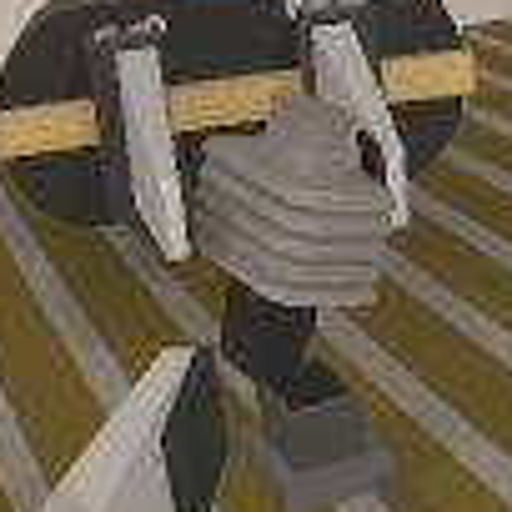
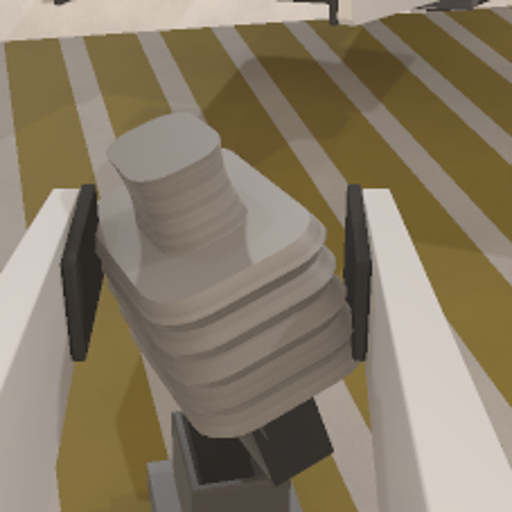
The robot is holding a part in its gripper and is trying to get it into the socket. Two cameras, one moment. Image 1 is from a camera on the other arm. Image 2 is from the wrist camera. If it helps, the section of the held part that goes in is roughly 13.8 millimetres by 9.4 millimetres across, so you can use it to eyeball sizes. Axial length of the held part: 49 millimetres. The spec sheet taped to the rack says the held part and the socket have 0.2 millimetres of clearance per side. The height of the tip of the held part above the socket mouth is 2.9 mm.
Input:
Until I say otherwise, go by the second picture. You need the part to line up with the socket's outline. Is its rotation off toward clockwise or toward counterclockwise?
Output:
It's off toward counterclockwise.
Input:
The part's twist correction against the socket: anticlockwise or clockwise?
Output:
The twist correction is clockwise.
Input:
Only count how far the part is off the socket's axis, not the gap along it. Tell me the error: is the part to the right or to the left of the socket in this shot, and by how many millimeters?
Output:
To the right, 8 millimeters
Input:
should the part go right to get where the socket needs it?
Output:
no
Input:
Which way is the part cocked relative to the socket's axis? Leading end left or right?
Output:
right
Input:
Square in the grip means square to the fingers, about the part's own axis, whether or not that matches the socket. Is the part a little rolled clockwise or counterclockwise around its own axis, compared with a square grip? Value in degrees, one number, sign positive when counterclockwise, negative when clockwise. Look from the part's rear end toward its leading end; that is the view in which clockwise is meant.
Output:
+25
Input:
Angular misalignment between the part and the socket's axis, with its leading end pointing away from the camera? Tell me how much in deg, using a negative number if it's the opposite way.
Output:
+3
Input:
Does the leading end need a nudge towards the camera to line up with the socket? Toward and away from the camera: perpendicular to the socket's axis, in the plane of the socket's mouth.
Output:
no
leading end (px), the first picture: (257, 367)
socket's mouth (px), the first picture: (305, 383)
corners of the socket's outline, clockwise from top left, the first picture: (267, 375), (315, 361), (344, 392), (294, 407)
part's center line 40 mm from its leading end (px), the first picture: (301, 157)
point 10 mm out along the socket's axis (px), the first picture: (298, 334)
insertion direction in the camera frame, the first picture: [0.03, 0.89, 0.45]
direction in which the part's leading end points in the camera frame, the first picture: [-0.25, 0.92, 0.30]
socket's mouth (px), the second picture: (228, 442)
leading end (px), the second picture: (284, 444)
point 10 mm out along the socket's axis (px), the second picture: (227, 386)
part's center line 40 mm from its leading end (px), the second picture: (187, 209)
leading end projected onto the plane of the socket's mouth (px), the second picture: (283, 460)
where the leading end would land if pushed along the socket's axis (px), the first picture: (259, 381)
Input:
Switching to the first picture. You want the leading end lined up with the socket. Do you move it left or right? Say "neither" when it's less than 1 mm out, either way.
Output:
right
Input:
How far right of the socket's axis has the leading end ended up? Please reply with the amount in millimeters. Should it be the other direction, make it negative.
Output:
-8
